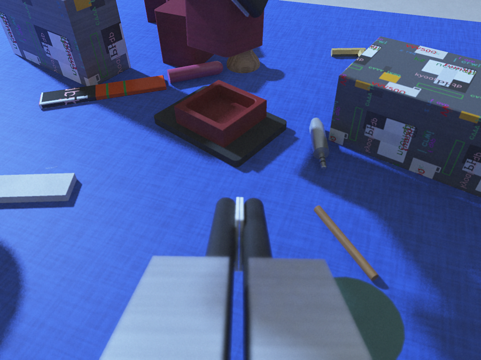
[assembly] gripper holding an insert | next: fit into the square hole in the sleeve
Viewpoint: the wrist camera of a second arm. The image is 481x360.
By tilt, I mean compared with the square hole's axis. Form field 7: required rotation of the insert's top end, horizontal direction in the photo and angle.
Left, 3°
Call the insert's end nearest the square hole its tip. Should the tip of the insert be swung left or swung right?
It should be swung right.
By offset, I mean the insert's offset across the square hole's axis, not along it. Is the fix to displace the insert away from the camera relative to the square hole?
No
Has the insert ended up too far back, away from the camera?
Yes
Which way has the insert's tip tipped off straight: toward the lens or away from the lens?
Toward the lens, by 8°.
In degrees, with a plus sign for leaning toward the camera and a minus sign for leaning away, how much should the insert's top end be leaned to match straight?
+8°
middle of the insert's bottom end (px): [225, 44]
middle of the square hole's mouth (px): [220, 102]
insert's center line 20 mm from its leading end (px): [225, 10]
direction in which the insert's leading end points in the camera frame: [-0.02, 0.81, 0.58]
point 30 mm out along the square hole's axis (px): [218, 60]
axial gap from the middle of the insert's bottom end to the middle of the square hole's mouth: 36.9 mm
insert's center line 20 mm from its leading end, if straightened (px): [223, 12]
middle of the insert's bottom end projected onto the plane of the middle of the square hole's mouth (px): [227, 96]
